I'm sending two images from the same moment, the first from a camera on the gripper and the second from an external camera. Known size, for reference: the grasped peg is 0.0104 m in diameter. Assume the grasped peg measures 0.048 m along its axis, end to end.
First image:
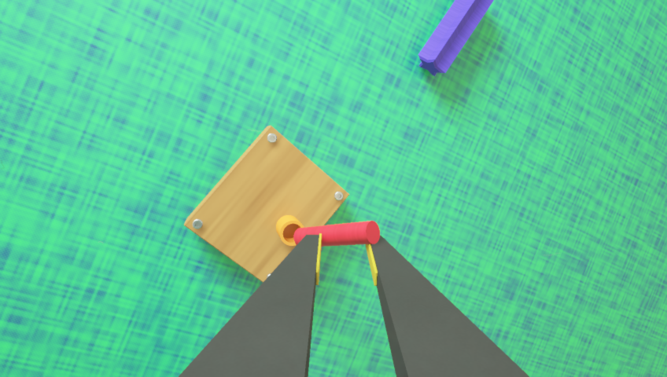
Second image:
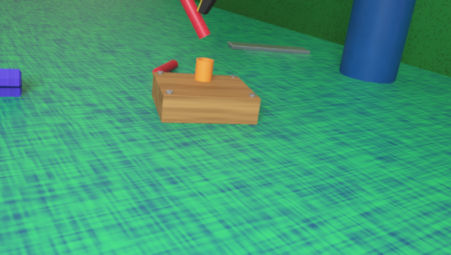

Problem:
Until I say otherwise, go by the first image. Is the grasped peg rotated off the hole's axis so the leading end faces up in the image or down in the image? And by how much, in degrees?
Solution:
down, 12°
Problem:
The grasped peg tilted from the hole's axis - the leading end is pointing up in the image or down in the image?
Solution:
down
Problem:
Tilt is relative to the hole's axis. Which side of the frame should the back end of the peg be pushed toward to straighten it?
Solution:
Left
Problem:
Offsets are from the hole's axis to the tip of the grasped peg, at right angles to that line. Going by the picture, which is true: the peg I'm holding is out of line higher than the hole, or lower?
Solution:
higher
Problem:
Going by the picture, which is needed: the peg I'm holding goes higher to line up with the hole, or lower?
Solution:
lower
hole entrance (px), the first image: (292, 233)
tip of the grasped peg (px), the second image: (205, 36)
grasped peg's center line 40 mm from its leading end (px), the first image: (359, 233)
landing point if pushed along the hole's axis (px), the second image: (202, 59)
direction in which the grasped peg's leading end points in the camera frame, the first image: [-0.74, 0.14, 0.66]
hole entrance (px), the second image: (205, 59)
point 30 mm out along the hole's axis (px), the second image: (208, 24)
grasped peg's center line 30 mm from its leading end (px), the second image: (188, 3)
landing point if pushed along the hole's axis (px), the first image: (294, 229)
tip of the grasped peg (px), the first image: (301, 237)
